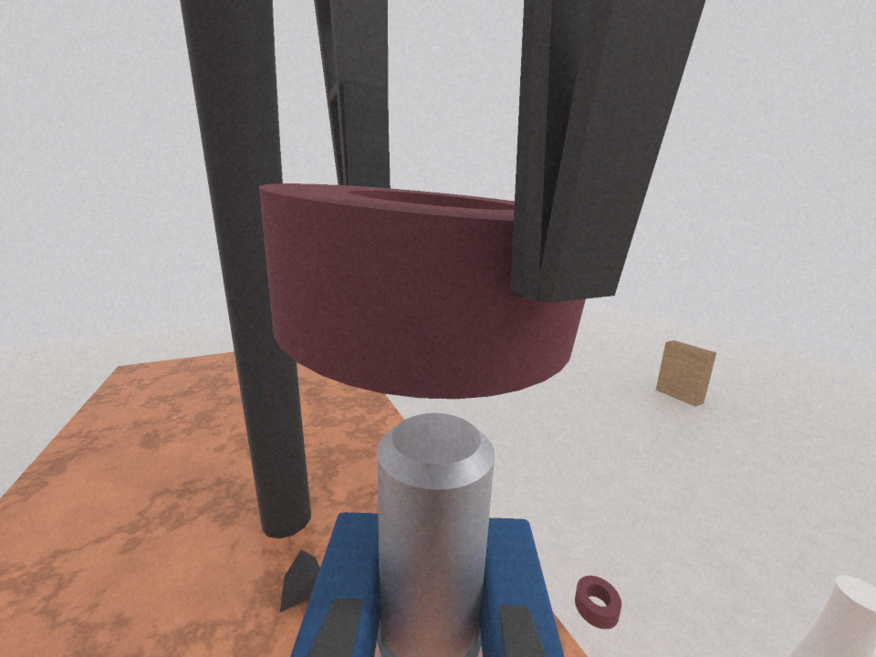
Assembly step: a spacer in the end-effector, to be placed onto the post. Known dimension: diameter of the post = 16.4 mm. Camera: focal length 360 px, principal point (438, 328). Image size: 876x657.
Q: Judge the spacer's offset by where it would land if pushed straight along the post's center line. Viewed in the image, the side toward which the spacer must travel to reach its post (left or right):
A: Right
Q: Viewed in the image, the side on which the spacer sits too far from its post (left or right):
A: Left
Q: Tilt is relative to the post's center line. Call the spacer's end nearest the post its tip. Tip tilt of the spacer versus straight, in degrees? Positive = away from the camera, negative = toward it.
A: +6°
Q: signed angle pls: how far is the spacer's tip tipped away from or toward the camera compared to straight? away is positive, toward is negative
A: +6°
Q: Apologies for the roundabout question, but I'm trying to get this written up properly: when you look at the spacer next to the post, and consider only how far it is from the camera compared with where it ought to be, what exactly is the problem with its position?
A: It's too far from the camera
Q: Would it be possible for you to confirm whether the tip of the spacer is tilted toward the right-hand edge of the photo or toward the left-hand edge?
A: It is tilted toward the left-hand edge.
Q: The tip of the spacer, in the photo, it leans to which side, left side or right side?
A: left
